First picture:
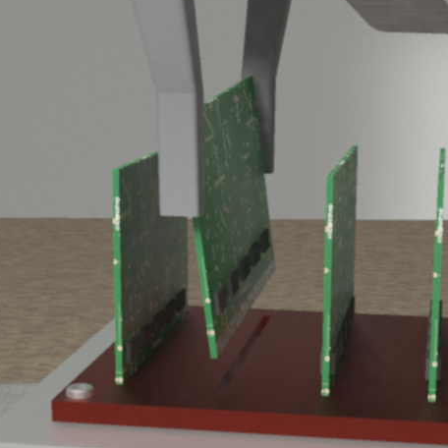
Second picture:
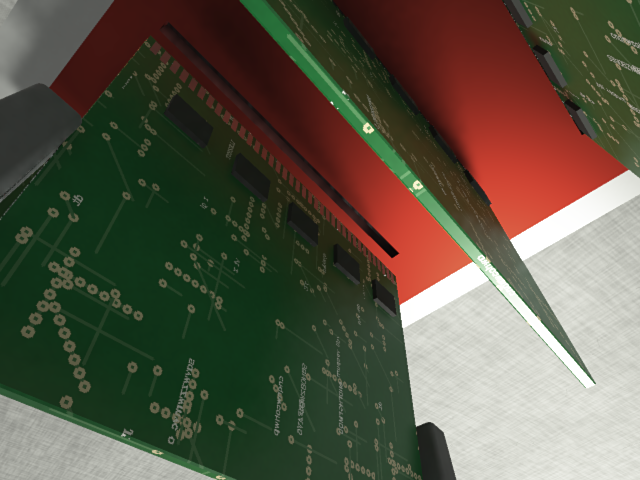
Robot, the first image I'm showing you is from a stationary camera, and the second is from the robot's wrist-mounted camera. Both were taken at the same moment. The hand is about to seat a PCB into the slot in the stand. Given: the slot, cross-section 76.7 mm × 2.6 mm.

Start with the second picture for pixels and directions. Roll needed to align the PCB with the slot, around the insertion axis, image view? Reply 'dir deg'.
ccw 2.9
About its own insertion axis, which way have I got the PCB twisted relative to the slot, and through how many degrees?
Clockwise, through 2.9 degrees.
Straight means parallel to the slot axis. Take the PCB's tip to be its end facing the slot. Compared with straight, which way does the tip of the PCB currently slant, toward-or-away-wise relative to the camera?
Toward the camera
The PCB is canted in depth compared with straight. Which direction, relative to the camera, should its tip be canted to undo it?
Away from the camera
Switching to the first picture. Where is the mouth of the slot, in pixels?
(246, 348)
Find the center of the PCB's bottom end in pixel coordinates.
(247, 309)
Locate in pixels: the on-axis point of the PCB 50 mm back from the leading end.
(224, 132)
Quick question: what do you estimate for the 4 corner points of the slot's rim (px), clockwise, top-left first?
(263, 316), (271, 316), (226, 388), (216, 388)
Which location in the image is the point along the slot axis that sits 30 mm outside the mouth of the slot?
(247, 243)
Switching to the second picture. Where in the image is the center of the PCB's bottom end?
(295, 181)
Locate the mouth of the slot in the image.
(297, 158)
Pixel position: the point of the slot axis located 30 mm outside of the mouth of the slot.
(291, 232)
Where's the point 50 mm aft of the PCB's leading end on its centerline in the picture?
(272, 410)
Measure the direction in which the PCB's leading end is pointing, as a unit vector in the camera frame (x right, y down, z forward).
[0.03, -0.69, 0.72]
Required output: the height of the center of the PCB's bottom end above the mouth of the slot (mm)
11.3 mm
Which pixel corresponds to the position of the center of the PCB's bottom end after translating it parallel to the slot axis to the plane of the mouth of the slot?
(297, 158)
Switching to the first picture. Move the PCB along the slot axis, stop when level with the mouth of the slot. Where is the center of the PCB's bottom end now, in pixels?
(246, 348)
